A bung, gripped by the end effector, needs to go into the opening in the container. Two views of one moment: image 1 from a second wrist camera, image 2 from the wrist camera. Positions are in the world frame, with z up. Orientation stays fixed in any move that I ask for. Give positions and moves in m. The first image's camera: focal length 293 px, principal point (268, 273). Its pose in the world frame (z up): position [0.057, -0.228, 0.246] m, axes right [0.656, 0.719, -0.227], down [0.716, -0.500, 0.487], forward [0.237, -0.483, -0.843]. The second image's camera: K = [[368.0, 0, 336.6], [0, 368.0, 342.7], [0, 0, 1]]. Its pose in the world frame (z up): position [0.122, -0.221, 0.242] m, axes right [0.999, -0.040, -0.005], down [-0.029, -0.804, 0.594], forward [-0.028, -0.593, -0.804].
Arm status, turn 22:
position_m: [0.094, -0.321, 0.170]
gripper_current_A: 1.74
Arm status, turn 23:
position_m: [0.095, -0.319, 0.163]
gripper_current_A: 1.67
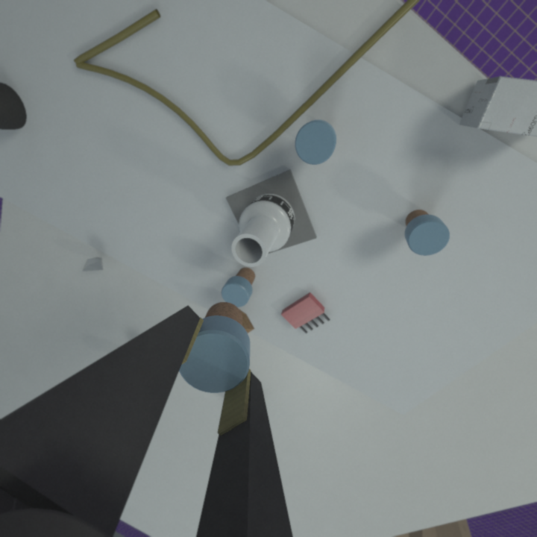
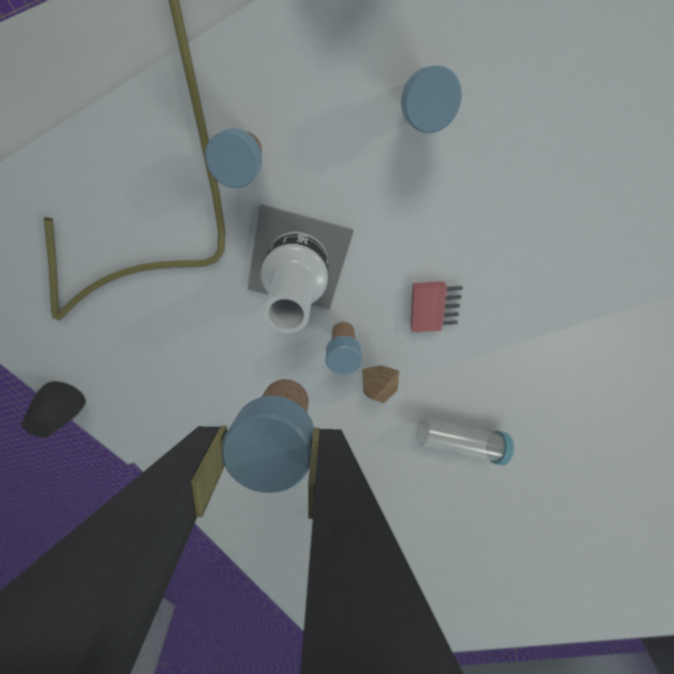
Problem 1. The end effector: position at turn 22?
[0.094, -0.321, 0.170]
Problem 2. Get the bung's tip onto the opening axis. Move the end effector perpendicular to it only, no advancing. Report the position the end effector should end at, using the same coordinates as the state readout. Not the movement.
[0.086, -0.322, 0.163]
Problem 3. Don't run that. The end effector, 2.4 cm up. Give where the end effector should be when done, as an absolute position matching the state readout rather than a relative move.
[0.095, -0.319, 0.187]
